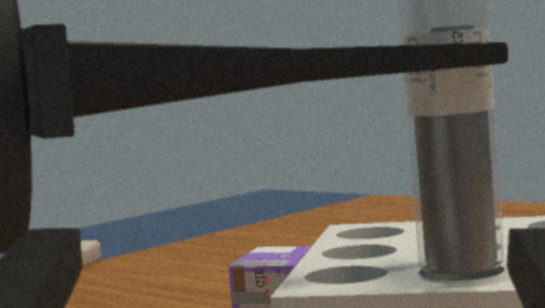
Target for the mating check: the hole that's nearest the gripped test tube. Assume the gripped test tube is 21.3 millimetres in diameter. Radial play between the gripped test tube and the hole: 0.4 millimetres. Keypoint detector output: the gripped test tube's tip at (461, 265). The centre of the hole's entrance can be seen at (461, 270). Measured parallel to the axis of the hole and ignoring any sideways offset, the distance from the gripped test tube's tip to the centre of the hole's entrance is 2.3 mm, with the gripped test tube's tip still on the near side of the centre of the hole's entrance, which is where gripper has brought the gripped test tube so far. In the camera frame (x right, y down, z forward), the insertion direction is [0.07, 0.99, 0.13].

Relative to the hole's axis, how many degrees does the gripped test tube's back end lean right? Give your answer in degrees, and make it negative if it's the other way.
-1
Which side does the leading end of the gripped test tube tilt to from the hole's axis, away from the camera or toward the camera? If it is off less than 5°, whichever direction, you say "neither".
neither
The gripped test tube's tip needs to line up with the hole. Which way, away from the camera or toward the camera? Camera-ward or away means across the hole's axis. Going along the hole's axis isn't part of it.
away
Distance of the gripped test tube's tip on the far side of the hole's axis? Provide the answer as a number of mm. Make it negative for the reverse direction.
-4.7
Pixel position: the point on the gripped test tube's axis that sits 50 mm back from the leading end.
(447, 66)
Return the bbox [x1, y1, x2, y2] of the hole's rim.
[418, 261, 504, 280]
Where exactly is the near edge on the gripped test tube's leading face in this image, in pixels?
(462, 274)
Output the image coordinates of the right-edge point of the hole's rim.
(504, 269)
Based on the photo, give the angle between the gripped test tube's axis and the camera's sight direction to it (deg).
77°
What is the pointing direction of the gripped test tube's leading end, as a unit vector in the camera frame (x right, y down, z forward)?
[0.09, 0.99, 0.13]
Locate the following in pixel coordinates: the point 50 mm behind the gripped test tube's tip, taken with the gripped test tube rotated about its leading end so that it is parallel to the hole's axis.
(451, 66)
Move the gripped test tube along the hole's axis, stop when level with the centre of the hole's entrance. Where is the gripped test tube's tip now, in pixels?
(462, 274)
